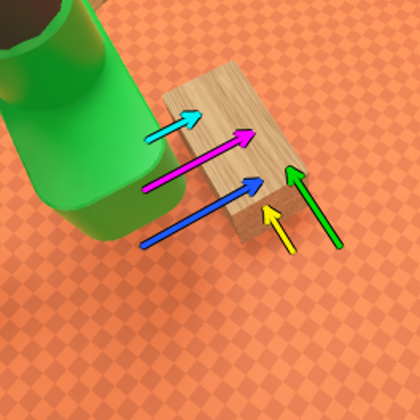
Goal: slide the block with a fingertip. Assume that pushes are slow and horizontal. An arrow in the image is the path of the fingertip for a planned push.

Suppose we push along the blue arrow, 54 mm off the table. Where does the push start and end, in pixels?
From (142, 246) to (259, 181)

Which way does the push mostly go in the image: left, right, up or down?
right

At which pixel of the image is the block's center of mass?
(238, 154)

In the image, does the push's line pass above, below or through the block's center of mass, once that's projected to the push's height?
Below it

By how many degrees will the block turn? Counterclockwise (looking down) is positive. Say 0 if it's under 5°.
28
